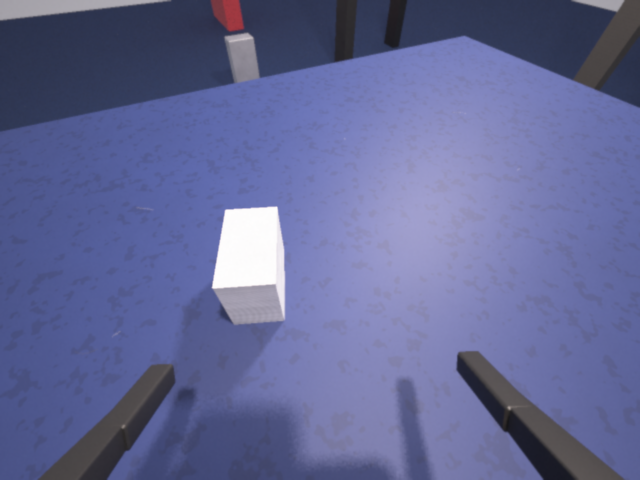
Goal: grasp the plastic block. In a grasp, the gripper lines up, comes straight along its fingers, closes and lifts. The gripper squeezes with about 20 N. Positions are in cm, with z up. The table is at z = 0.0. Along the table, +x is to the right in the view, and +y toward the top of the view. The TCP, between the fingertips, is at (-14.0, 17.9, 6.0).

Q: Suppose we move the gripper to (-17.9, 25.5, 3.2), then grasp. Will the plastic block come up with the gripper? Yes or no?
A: Yes
